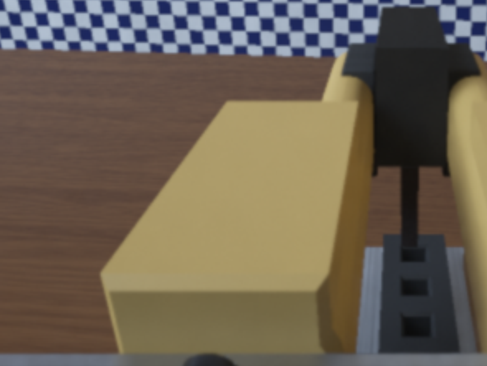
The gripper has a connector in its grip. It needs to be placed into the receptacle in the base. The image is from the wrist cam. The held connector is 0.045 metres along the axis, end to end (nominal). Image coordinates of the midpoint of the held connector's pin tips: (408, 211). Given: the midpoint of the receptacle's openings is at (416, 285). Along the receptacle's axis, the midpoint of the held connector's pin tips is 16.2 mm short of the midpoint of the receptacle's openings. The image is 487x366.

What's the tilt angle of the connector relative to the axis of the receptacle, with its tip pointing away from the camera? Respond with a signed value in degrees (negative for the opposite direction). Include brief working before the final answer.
Tip at (408, 211)
30 mm back along its center line: (409, 90)
If it were straight, that would be at (409, 90)
The difference has a component of 0.5 px further from the camera
At about 1.59 px/mm, that's 0.5 / 1.59 = 0.3 mm
Its tail end leans asin(0.3 / 30) = 1° that way, so its tip points nearer to the camera
=> -1

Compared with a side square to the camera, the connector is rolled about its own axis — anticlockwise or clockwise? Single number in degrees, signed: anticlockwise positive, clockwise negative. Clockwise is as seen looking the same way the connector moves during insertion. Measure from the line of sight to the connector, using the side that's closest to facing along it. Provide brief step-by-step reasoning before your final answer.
Across its tip, its midline runs from (400, 211) to (415, 211)
Square to the camera, that would run from (400, 210) to (415, 211)
So it's rolled about 1° anticlockwise
=> +1

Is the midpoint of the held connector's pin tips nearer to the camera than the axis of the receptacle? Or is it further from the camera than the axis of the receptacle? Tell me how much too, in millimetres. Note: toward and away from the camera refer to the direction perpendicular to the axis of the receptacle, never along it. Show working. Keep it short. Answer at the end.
Tip at (408, 211), receptacle at (416, 285)
Gap along the axis ≈ 16.2 mm
Pushed straight in, it lands at (407, 268)
Its miss has a component of 16.5 px further from the camera
Scale that way ≈ 2.8 px/mm
Offset = 16.5 / 2.8 = 5.9 mm
=> 5.9 mm further

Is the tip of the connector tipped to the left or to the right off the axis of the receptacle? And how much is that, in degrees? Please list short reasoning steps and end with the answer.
Tip at (408, 211)
30 mm back along its center line: (409, 90)
If it were straight, that would be at (409, 90)
The difference has a component of 0.3 px to the right
At about 4.63 px/mm, that's 0.3 / 4.63 = 0.1 mm
Its tail end leans asin(0.1 / 30) = 0° that way
=> 0°
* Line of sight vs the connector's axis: 58°
